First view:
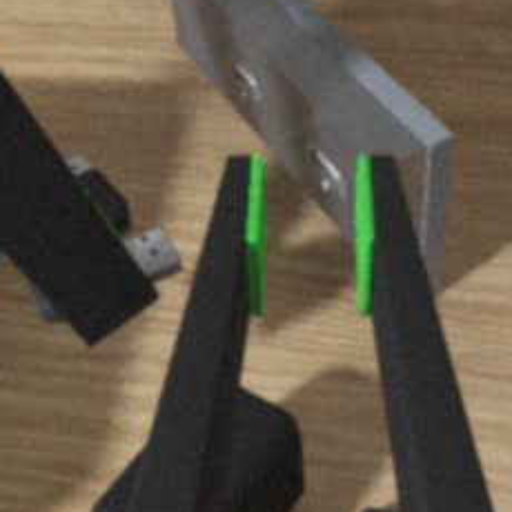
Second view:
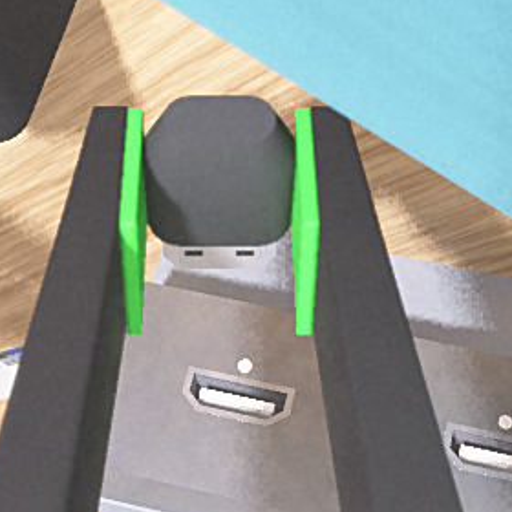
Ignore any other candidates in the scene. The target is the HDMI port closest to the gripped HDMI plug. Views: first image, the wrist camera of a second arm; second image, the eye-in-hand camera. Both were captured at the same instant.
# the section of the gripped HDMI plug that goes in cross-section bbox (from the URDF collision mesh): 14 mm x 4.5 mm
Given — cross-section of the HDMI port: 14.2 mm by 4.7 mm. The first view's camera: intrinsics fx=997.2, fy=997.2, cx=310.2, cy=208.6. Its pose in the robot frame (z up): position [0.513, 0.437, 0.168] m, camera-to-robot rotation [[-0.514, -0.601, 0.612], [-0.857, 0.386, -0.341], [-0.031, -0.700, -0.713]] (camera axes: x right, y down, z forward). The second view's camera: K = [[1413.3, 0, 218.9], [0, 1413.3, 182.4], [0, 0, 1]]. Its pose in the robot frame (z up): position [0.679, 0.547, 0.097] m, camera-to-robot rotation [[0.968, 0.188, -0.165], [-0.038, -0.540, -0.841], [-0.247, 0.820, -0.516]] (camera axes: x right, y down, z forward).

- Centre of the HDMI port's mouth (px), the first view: (326,167)
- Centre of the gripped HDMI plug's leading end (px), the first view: (170,246)
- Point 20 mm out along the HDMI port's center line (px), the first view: (247,202)
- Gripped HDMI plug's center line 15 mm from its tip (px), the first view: (103,273)
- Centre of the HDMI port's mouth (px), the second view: (236,397)
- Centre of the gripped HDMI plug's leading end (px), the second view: (219,254)
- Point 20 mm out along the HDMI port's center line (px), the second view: (232,336)
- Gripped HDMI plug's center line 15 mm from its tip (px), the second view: (219,190)
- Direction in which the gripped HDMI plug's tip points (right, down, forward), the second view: [0.00, 0.53, 0.85]
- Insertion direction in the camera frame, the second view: [0.04, 0.54, 0.84]
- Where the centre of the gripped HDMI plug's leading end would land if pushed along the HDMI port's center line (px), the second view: (229,386)
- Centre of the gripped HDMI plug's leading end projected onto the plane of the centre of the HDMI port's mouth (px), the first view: (329,176)

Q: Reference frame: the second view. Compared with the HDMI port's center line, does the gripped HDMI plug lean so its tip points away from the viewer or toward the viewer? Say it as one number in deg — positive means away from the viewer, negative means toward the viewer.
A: 1

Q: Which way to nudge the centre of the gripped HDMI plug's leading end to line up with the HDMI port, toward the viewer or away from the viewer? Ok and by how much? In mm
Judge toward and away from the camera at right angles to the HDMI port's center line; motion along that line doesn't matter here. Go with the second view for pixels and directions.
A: 1.9 mm toward

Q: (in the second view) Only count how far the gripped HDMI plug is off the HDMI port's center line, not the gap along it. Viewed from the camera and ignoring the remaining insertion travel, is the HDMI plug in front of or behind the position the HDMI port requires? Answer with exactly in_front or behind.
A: behind

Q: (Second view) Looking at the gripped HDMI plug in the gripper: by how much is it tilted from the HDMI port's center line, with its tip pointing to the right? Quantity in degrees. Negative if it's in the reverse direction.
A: -2

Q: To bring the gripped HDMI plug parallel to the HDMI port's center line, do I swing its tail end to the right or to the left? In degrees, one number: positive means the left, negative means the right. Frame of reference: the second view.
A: 2

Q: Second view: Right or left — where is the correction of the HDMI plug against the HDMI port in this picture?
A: Right

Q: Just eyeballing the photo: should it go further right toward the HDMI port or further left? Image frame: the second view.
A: It should go further right.

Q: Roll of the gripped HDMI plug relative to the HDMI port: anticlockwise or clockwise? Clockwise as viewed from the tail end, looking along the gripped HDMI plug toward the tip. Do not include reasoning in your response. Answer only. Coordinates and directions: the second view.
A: Anticlockwise

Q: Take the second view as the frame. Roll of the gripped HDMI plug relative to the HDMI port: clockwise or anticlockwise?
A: Anticlockwise

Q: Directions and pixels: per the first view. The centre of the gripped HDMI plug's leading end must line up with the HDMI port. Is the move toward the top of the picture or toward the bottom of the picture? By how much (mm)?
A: 2.1 mm up

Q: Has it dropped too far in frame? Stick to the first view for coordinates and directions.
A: Yes
